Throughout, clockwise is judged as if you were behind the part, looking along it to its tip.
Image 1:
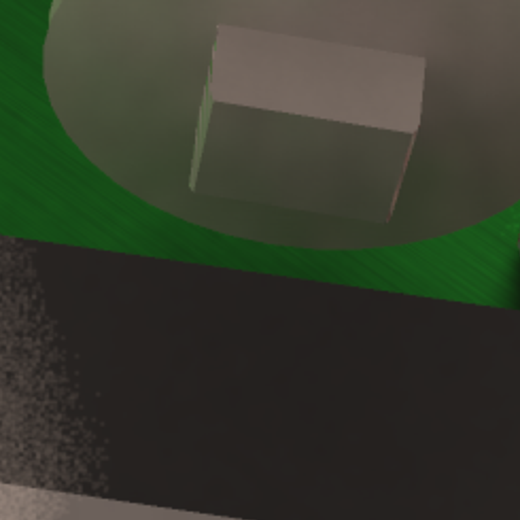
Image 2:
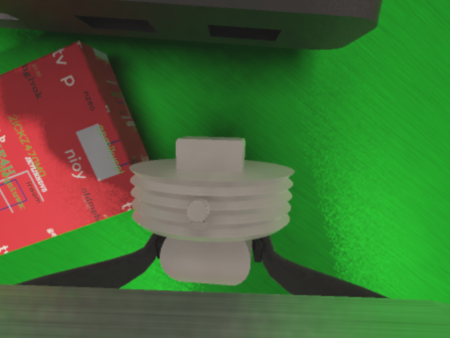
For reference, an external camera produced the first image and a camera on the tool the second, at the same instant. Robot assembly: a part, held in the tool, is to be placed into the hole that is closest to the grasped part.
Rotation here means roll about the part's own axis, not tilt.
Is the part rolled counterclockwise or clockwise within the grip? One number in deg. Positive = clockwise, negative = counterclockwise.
-5

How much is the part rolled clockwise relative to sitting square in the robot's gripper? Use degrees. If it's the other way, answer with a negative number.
-5
